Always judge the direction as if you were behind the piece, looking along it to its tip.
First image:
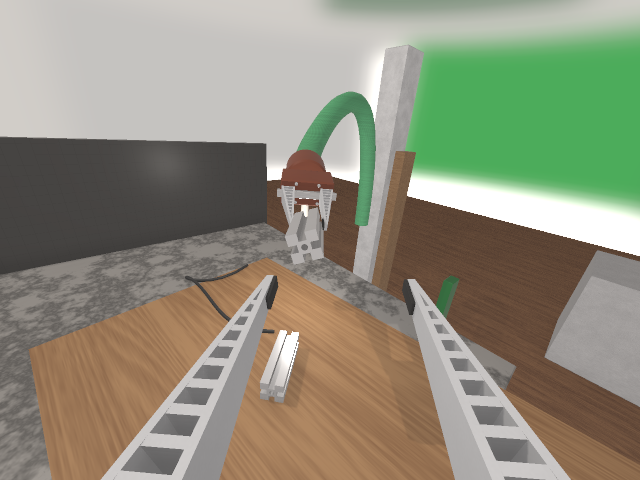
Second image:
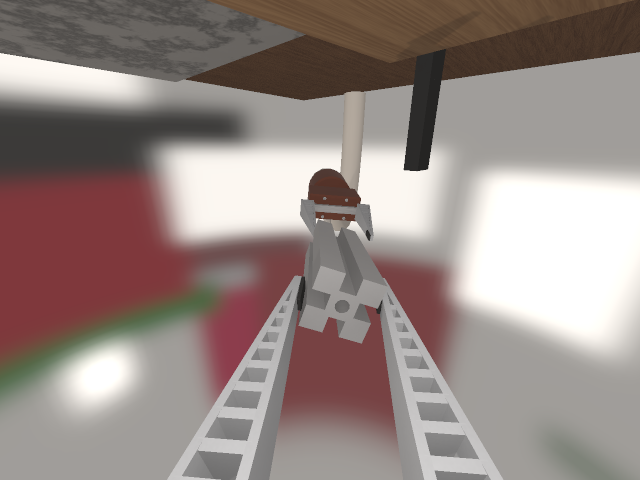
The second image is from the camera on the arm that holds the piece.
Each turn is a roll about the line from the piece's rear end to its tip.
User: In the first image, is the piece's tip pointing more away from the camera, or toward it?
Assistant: toward

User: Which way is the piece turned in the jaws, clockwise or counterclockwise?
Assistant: clockwise

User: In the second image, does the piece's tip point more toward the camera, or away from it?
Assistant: away
